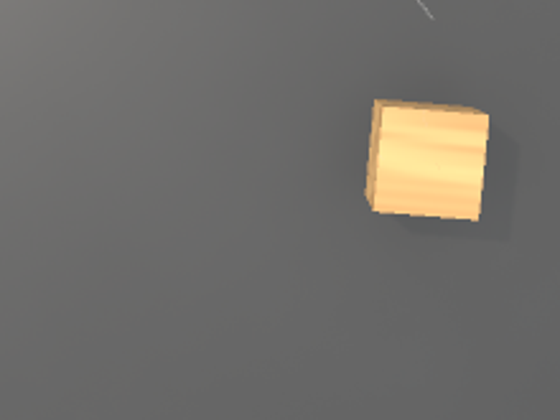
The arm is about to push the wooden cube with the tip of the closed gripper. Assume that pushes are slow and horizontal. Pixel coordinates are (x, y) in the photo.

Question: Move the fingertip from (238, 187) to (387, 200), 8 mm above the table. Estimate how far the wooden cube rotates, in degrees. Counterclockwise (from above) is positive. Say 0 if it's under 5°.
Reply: 37
